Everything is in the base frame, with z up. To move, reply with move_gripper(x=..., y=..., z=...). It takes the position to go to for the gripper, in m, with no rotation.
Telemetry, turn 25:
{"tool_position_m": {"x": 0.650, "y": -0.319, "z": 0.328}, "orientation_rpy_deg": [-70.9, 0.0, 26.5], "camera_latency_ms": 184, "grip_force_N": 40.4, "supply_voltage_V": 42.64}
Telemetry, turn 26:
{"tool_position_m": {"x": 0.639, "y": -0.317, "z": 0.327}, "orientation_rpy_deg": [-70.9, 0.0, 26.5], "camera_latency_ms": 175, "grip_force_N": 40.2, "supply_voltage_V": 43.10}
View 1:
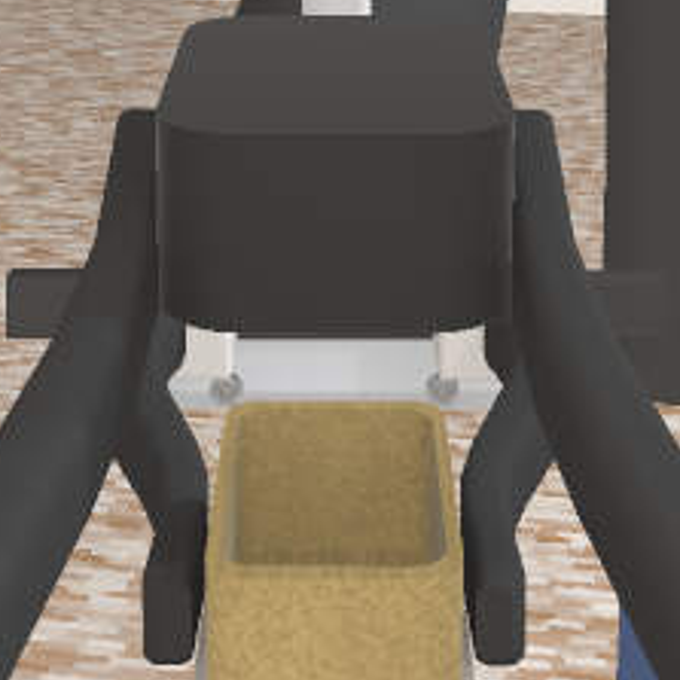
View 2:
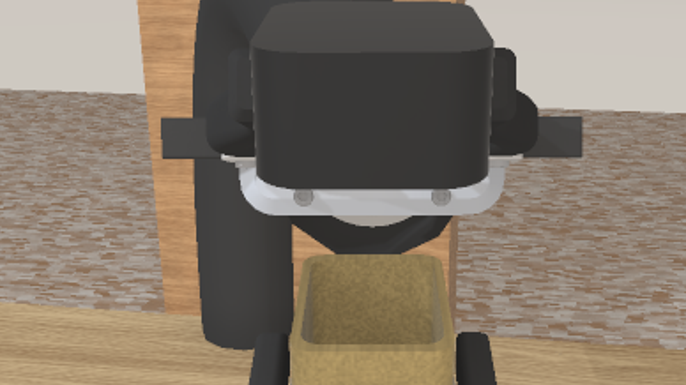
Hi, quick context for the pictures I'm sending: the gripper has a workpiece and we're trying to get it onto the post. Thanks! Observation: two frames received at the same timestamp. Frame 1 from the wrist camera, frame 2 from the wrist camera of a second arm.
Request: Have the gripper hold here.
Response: move_gripper(x=0.639, y=-0.317, z=0.327)

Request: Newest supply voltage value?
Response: 43.10 V

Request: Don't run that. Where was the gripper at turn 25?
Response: {"x": 0.650, "y": -0.319, "z": 0.328}
